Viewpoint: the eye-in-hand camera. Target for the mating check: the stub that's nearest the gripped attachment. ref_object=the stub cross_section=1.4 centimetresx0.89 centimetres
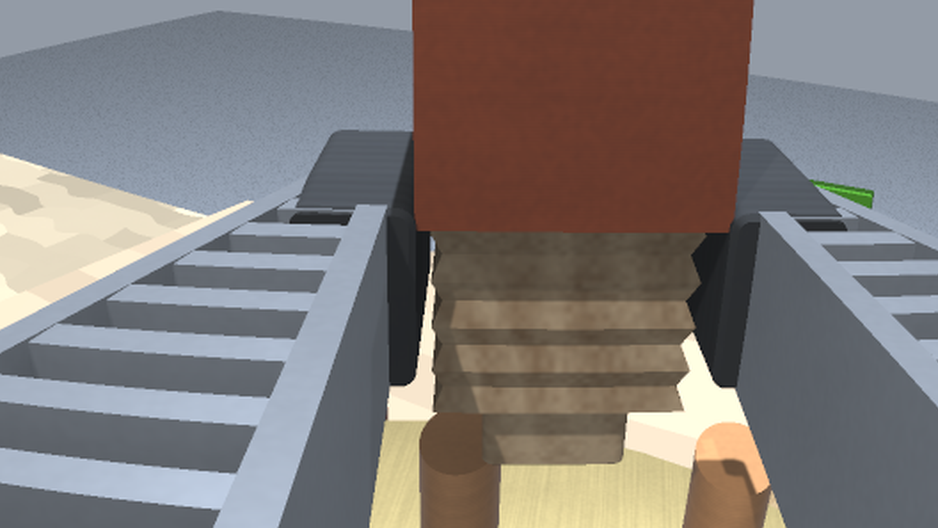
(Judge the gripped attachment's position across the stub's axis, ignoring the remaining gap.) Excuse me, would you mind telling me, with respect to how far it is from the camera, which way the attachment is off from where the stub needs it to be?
Too near the camera
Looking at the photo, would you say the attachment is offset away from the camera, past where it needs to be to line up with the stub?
No
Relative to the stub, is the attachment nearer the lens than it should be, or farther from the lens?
Nearer
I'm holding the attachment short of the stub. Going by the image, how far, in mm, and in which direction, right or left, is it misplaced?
9.1 mm, right
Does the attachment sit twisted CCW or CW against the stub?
It sits twisted 7.9° CCW.
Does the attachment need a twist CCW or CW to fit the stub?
It needs a 7.9° twist CW.
